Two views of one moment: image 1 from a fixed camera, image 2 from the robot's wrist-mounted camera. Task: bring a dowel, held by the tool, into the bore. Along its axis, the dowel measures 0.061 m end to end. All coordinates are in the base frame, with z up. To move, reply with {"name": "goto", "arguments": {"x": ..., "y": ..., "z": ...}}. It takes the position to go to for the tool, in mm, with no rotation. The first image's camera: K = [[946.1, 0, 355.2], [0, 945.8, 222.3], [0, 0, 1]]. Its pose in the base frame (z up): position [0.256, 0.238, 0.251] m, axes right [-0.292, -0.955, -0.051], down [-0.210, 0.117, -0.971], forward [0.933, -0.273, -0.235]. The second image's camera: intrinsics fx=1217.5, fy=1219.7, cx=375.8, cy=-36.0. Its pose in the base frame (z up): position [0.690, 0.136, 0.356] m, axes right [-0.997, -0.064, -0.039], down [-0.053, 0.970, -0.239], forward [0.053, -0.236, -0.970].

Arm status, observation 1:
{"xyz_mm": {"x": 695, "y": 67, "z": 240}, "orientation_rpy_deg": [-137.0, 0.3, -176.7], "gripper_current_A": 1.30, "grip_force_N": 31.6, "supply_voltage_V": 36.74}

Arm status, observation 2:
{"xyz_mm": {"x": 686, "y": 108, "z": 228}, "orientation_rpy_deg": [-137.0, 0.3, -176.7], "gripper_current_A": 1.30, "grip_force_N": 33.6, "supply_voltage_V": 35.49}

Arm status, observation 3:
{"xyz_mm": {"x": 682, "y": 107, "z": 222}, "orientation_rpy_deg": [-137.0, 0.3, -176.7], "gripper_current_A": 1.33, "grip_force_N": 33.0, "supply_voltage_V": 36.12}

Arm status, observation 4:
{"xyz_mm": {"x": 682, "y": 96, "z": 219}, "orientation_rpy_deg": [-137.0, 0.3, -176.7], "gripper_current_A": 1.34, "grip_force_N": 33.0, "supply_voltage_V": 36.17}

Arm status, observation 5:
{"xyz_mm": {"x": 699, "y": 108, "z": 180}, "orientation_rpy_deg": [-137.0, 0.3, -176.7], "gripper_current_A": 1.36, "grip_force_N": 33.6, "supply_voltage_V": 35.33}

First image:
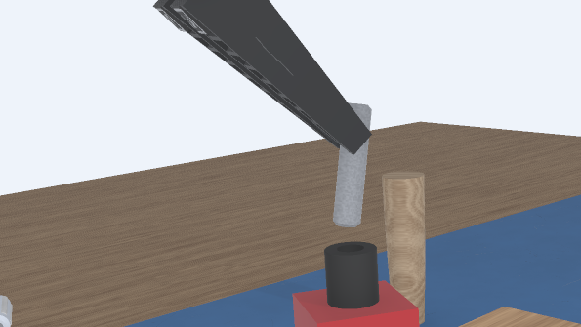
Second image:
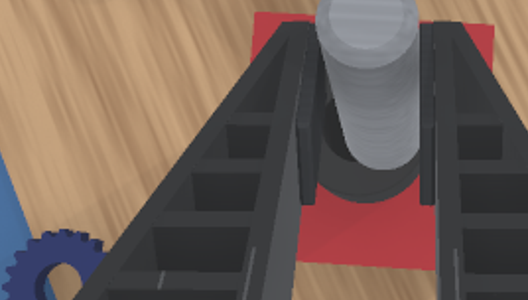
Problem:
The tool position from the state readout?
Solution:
{"x": 699, "y": 108, "z": 180}
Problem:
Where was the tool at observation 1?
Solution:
{"x": 695, "y": 67, "z": 240}
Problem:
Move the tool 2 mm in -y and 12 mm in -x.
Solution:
{"name": "goto", "arguments": {"x": 687, "y": 106, "z": 180}}
